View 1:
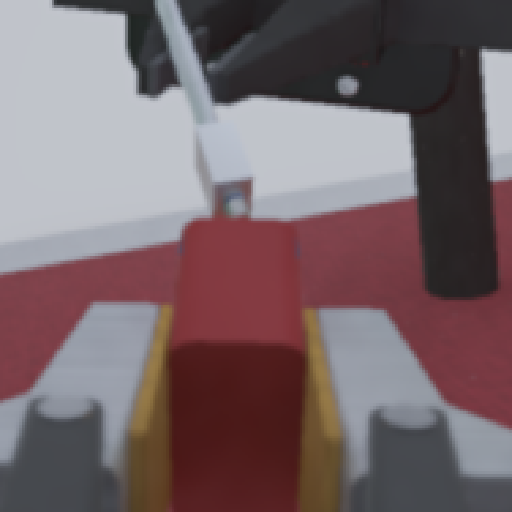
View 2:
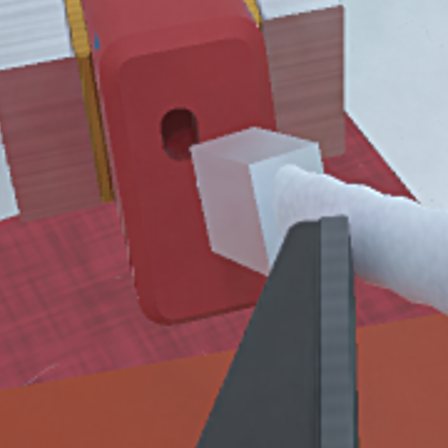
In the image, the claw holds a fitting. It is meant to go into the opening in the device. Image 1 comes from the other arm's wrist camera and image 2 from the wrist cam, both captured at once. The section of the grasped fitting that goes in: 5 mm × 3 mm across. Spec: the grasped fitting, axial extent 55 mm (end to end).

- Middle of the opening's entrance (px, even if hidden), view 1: (249, 271)
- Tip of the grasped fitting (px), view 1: (241, 224)
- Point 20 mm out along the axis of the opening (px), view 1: (250, 187)
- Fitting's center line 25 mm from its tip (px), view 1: (201, 108)
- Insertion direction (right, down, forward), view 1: [-0.03, 0.51, -0.86]
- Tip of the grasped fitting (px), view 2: (211, 180)
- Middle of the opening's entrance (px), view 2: (180, 134)
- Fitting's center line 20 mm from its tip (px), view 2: (312, 216)
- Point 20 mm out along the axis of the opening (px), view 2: (215, 233)
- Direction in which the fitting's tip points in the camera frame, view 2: [-0.48, 0.00, 0.88]
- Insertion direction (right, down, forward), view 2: [-0.26, -0.29, 0.92]
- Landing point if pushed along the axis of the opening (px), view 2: (193, 132)
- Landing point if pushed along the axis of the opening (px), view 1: (240, 271)

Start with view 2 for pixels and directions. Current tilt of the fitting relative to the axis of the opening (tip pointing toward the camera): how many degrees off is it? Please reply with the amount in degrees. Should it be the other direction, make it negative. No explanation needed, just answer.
-11

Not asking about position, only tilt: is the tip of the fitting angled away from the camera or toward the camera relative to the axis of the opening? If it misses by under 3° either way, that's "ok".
Away

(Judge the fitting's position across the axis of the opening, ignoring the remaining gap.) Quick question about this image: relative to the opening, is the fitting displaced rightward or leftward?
It's displaced rightward.

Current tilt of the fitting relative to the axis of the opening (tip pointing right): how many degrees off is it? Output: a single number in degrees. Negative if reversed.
-18

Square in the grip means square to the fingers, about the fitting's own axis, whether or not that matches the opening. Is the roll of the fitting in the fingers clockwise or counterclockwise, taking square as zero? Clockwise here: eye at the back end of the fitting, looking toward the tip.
Counterclockwise

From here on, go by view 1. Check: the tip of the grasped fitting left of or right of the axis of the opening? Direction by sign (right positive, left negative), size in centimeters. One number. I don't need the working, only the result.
-0.13

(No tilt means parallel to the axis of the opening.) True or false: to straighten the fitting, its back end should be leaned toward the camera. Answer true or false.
false

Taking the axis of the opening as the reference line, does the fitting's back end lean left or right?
Left

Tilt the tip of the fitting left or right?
Left
